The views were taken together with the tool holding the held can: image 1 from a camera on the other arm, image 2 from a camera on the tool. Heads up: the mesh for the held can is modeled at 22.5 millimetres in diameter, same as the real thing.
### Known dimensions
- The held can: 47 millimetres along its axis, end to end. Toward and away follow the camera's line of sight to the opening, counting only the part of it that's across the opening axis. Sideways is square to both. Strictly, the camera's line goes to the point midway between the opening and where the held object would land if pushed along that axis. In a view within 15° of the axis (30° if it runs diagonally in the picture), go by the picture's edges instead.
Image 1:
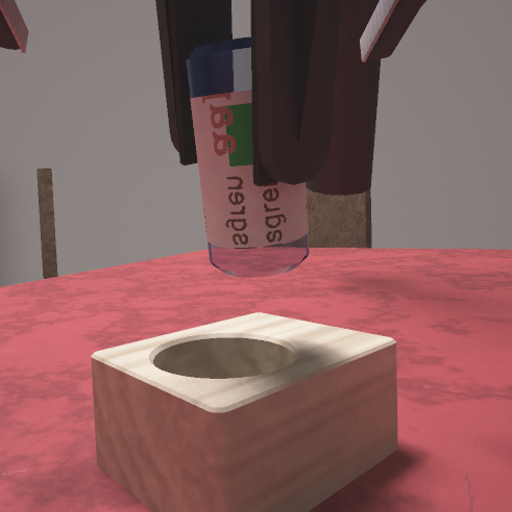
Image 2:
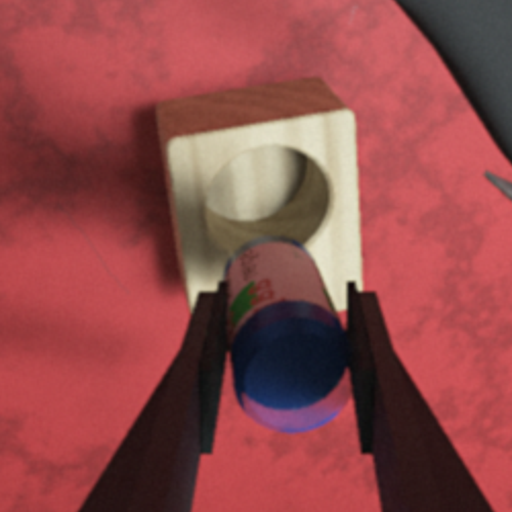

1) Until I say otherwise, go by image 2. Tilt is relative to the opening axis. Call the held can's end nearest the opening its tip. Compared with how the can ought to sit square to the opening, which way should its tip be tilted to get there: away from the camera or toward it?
Toward it

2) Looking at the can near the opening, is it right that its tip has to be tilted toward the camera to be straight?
Yes

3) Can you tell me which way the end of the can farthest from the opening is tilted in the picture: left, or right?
Left

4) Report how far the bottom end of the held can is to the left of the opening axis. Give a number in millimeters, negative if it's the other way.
7

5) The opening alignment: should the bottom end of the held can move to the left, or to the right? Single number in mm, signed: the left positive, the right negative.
-7

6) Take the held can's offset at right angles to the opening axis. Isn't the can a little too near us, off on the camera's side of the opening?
No

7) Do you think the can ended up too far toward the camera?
No

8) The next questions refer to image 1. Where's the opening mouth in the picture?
(223, 352)

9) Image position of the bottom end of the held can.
(259, 263)

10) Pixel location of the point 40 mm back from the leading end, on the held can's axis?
(243, 81)

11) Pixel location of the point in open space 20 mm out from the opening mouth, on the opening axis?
(219, 265)

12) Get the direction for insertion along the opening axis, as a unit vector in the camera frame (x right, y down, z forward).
[0.04, 1.00, 0.06]

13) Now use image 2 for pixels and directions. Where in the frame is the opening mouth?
(269, 206)

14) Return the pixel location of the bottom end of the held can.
(270, 278)

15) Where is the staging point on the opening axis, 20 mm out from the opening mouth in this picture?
(289, 245)

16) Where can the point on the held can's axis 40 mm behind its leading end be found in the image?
(291, 361)

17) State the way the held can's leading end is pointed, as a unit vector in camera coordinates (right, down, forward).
[-0.12, -0.22, 0.97]

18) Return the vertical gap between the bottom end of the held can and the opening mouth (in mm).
20 mm

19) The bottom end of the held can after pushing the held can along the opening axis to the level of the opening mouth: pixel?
(252, 236)

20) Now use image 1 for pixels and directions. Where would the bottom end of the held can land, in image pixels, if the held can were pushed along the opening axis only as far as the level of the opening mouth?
(262, 349)

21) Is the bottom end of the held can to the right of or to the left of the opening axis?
Right

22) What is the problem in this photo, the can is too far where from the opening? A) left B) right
B
